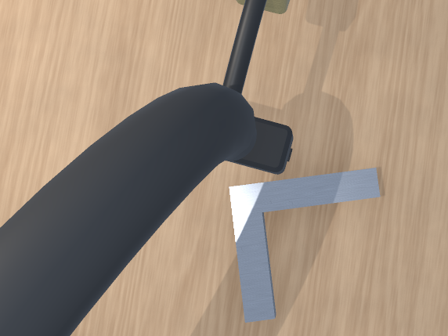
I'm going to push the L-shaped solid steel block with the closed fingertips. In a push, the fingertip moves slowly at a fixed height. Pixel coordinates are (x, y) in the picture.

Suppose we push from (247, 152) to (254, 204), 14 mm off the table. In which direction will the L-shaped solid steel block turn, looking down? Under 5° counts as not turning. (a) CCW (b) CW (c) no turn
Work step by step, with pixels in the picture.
In the picture, it goes mostly down.
The center of mass is at (284, 222).
The push's line passes left of the center of mass.
Pushing down, left of the center of mass, turns it counterclockwise.
Answer: a
